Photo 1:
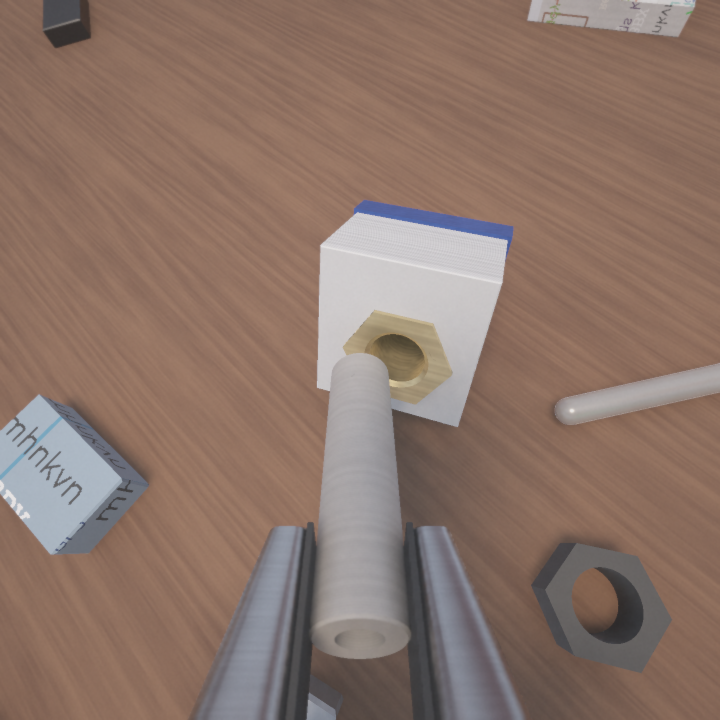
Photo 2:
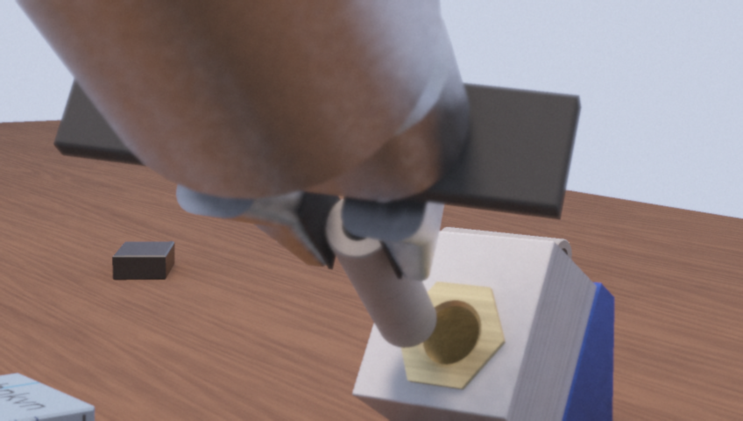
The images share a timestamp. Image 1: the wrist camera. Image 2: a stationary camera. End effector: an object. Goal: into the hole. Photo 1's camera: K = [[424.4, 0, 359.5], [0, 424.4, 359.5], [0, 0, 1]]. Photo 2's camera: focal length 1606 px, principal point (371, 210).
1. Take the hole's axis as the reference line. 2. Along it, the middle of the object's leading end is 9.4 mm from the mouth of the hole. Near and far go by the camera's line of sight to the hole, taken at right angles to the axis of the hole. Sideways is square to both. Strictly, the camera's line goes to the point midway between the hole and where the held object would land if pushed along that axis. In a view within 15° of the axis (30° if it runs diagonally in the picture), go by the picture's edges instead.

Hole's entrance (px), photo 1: (395, 361)
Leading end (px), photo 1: (359, 376)
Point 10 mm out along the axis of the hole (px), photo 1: (386, 382)
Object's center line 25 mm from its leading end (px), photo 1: (359, 449)
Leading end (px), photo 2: (406, 319)
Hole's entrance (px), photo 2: (448, 333)
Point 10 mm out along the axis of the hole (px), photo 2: (431, 318)
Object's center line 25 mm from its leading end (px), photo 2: (388, 284)
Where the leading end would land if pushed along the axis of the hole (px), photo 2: (423, 333)
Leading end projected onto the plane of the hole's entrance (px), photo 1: (370, 356)

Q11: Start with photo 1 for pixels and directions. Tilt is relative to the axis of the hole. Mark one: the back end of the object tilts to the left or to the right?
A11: right

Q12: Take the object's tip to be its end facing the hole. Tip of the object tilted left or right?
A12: Left

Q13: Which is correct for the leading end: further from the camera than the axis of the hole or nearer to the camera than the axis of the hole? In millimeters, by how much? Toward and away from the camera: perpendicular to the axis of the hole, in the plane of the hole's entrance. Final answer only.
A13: 2.5 mm further

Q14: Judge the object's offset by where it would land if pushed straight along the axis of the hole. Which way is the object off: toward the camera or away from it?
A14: Away from the camera, 2.5 mm.

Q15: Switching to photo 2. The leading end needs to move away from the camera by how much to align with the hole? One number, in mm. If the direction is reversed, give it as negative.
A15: -6.0
